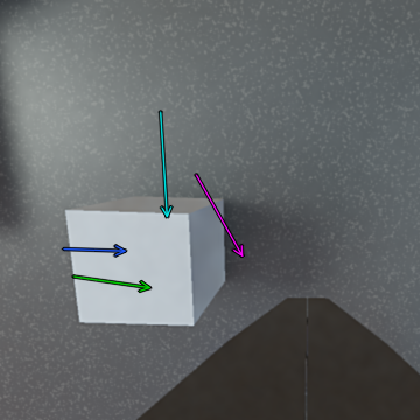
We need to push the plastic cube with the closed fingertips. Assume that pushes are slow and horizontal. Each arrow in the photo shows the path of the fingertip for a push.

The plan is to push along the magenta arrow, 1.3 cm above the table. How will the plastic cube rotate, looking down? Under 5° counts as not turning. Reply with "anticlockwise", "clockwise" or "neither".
clockwise
